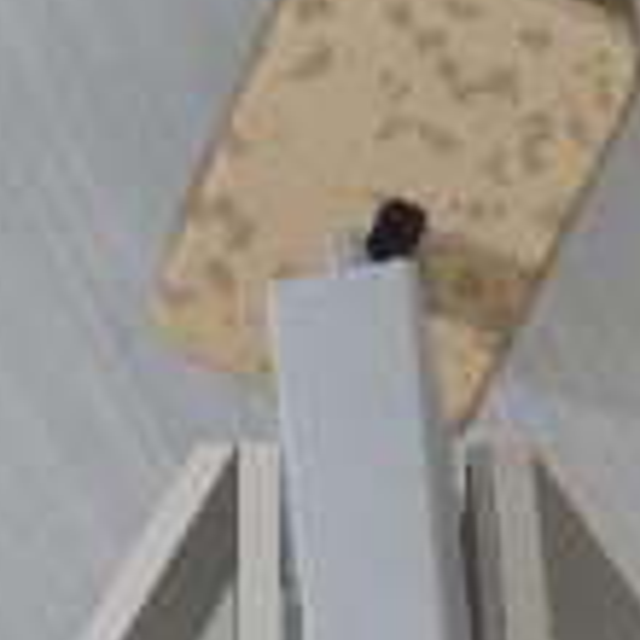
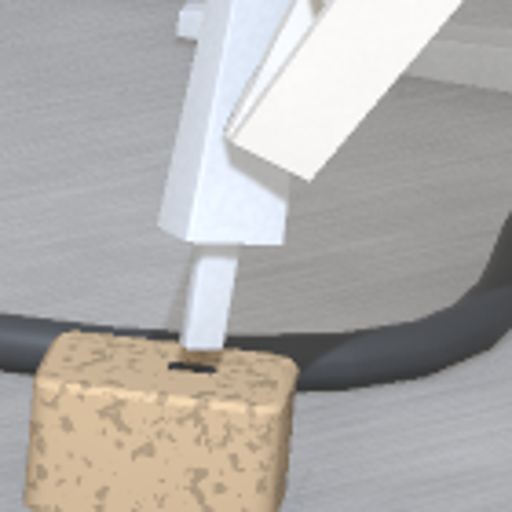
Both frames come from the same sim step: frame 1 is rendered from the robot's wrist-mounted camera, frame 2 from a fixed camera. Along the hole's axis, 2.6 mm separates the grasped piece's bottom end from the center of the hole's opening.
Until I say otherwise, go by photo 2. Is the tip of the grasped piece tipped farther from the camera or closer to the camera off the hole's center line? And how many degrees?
closer, 6°
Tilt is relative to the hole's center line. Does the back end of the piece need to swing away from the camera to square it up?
No
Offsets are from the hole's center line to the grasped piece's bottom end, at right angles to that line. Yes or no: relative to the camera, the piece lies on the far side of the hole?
No
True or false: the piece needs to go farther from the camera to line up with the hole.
True
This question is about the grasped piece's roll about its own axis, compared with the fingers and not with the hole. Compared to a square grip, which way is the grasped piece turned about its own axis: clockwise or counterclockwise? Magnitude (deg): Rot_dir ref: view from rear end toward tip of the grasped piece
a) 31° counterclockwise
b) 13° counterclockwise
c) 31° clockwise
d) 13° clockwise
b
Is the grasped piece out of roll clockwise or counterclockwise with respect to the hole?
counterclockwise
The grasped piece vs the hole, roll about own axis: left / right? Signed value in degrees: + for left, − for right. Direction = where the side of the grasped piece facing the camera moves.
-35
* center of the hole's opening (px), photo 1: [390, 246]
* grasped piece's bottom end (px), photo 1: [351, 267]
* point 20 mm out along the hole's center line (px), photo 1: [381, 418]
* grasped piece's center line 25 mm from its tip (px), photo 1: [380, 562]
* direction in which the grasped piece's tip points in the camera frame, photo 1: [0.02, -0.50, 0.87]
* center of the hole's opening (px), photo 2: [192, 368]
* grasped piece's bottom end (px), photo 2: [201, 346]
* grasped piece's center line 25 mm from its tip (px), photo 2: [246, 78]
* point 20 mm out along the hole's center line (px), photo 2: [211, 159]
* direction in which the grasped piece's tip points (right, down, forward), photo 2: [-0.12, 0.95, 0.29]
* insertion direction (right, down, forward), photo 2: [-0.03, 0.93, 0.38]
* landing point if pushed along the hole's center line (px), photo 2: [198, 374]
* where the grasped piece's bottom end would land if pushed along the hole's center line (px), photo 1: [352, 247]
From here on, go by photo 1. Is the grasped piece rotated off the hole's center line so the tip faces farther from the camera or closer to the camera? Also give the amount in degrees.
closer, 6°
